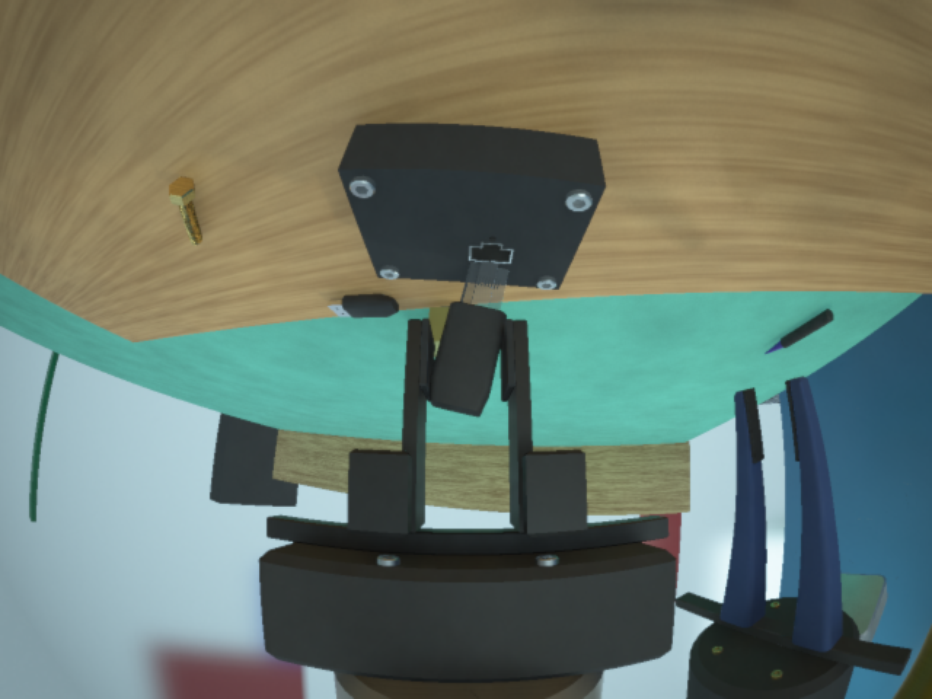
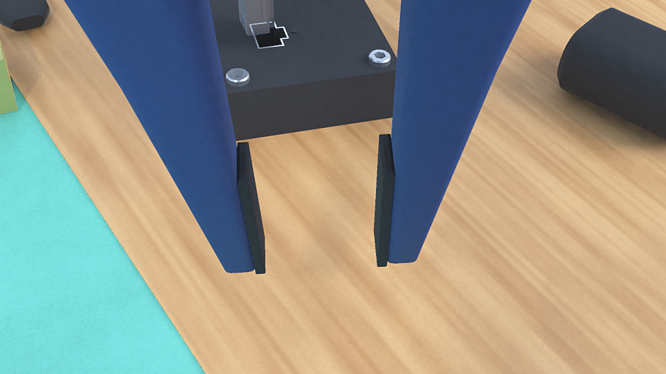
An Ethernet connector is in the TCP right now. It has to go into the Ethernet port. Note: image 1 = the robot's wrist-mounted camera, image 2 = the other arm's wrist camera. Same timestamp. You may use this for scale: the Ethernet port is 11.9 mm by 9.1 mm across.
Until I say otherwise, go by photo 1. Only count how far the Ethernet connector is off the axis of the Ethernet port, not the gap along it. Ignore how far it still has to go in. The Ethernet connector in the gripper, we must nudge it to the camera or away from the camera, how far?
To the camera, 4 mm.

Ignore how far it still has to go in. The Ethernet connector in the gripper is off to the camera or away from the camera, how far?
Away from the camera, 4 mm.

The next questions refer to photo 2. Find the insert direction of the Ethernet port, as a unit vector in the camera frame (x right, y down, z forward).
[-0.05, 0.71, 0.70]

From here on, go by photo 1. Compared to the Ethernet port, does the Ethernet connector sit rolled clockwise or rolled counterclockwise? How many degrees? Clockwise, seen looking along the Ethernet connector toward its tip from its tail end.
0°

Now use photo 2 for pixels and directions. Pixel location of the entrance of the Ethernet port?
[266, 34]

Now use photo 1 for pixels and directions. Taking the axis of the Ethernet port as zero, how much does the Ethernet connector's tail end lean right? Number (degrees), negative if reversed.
-9

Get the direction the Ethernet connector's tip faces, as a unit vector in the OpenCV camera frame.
[0.22, -0.92, 0.32]

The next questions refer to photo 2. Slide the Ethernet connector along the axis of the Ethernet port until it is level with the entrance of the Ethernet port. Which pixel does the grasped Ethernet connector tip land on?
[254, 36]

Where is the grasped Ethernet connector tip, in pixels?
[254, 26]

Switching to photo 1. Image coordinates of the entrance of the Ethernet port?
[490, 255]

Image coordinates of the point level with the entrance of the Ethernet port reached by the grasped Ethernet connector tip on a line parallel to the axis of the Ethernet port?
[490, 261]

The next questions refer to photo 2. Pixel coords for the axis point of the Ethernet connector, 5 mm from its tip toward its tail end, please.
[253, 11]

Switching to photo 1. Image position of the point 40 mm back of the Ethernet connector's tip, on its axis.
[458, 397]

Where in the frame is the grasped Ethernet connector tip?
[489, 270]

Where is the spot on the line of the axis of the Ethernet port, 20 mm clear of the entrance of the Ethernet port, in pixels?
[487, 315]

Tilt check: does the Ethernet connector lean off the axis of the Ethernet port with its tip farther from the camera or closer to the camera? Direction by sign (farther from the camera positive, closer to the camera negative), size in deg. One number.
-1
